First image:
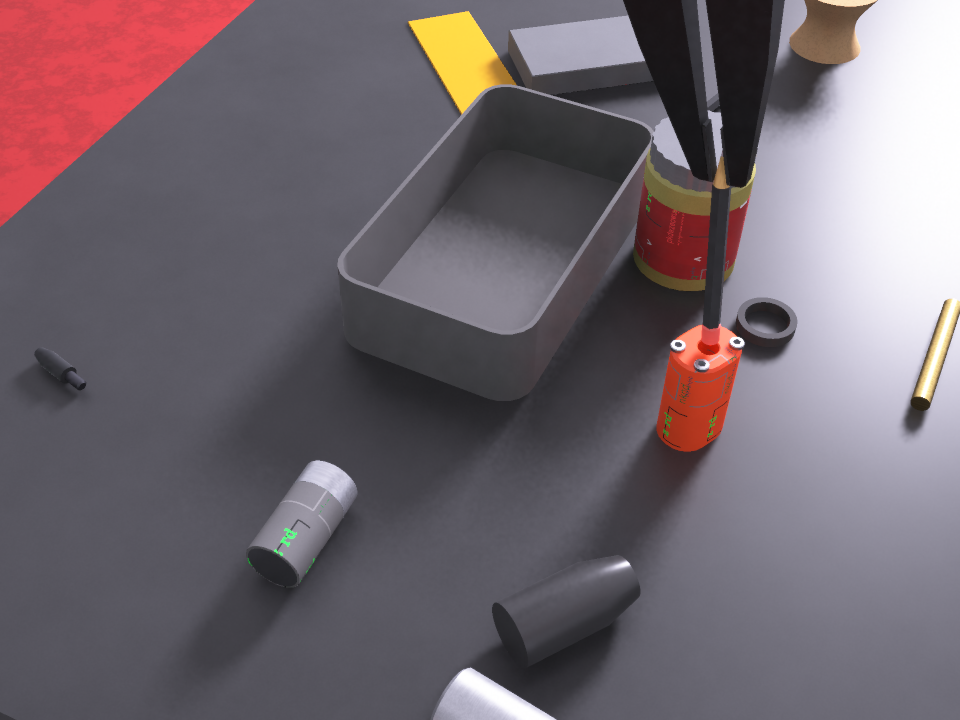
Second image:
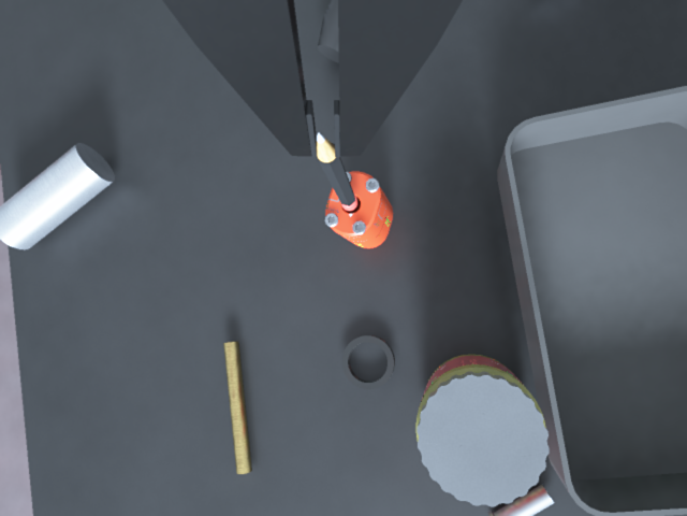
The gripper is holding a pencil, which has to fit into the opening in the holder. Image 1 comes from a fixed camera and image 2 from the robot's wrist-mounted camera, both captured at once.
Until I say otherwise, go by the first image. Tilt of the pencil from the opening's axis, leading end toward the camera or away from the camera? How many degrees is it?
toward, 2°

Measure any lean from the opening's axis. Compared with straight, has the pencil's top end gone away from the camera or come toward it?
Away

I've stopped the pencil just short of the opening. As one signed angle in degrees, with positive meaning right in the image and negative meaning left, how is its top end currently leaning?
-6°

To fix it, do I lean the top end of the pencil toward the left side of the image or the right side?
Right side

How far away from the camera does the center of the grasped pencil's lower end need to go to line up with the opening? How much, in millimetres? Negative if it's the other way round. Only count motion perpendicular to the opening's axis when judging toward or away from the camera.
-0.3

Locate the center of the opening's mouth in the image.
x=708, y=346

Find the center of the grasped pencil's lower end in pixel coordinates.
x=710, y=340

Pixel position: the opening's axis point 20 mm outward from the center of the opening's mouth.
x=715, y=314

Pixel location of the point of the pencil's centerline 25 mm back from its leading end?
x=713, y=297

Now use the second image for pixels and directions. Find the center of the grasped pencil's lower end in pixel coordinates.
x=349, y=202

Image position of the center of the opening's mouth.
x=351, y=203

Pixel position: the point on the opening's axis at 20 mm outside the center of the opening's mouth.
x=342, y=195

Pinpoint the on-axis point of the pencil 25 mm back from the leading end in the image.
x=344, y=191

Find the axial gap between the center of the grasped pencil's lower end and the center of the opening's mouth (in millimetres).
3.5 mm

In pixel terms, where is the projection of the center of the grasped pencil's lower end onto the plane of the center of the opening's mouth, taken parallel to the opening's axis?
x=351, y=204

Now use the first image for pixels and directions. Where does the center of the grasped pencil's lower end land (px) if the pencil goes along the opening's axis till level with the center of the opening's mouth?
x=708, y=346

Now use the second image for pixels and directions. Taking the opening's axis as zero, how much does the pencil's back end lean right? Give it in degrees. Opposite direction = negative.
6
